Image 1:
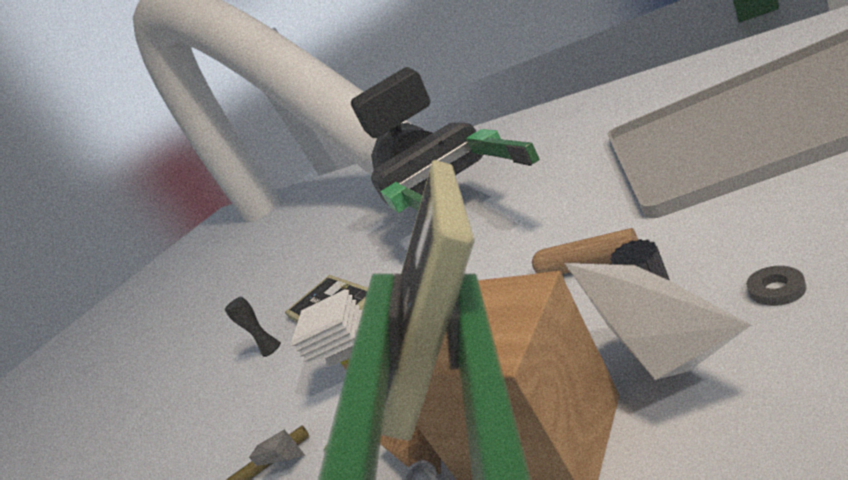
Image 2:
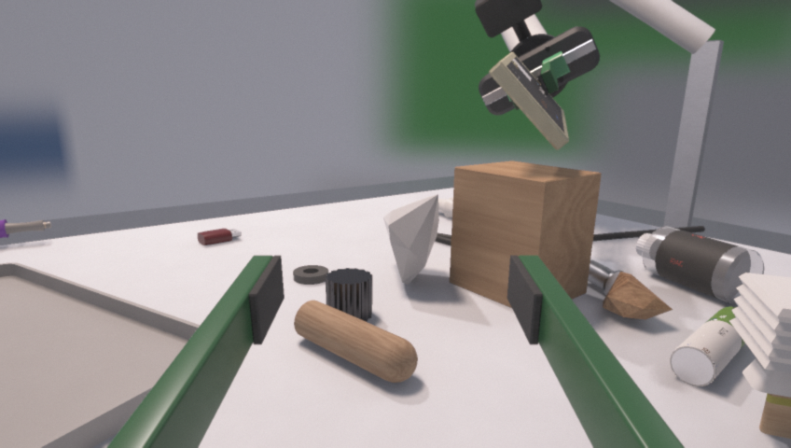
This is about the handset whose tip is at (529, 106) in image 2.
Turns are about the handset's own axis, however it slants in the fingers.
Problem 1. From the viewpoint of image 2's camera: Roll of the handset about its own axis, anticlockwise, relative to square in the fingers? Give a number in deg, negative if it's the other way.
15
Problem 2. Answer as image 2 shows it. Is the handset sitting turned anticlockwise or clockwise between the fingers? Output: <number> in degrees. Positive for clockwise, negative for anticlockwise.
-15
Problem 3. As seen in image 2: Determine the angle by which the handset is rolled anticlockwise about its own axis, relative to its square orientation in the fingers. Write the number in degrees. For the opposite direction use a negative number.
15
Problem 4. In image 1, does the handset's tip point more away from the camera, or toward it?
away
